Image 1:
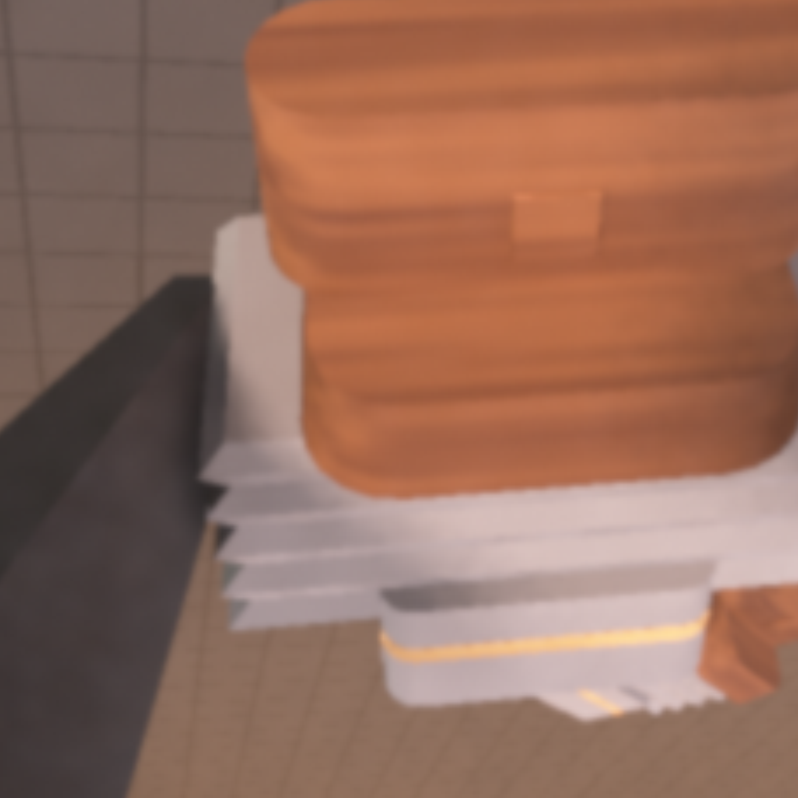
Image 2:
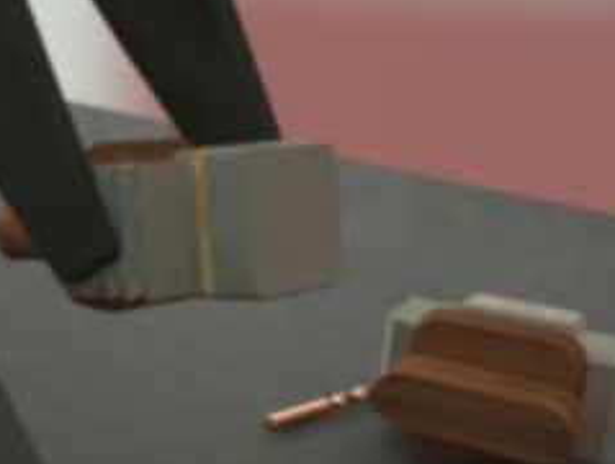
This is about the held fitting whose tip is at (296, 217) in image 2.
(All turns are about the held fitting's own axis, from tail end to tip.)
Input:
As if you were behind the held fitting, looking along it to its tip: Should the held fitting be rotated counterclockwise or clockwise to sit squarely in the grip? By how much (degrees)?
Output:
6° clockwise
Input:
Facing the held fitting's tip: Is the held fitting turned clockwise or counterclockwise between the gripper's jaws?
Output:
clockwise
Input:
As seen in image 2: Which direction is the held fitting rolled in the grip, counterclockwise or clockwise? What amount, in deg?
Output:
6° clockwise
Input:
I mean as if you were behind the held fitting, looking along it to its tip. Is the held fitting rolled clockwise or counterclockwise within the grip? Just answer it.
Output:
counterclockwise
